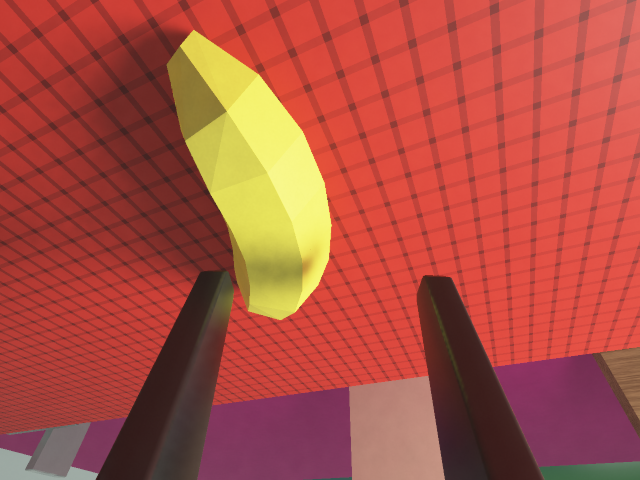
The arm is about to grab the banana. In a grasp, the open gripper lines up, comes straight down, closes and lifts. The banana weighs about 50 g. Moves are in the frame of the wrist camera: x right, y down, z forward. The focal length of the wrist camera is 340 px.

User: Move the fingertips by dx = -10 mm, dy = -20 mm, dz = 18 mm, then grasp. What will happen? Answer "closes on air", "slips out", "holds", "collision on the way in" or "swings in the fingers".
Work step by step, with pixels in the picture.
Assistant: Open fingertips: [215, 214] and [372, 217]
Their height above the table: 8 mm
Way in: clear.
The fingers overlap it by 20 mm from their tips.
Width at the pads: 32 mm
Once gripped, the pads press on it head-on.
Weight: about 50 g
Center of mass: [267, 224], 4 mm horizontally from the middle of where it's gripped
The pads can hold that.
Answer: holds

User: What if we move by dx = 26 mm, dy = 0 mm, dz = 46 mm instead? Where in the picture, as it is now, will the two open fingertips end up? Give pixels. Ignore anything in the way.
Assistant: [324, 267] and [450, 270]

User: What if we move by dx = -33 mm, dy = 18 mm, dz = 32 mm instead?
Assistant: [162, 320] and [301, 323]

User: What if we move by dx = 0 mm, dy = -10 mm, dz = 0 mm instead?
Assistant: [231, 243] and [419, 247]

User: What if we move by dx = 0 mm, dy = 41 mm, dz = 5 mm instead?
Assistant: [236, 422] and [413, 427]

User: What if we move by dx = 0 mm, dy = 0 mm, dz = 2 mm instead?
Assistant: [232, 280] and [417, 285]

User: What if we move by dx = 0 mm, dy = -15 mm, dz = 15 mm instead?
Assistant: [244, 229] and [405, 233]
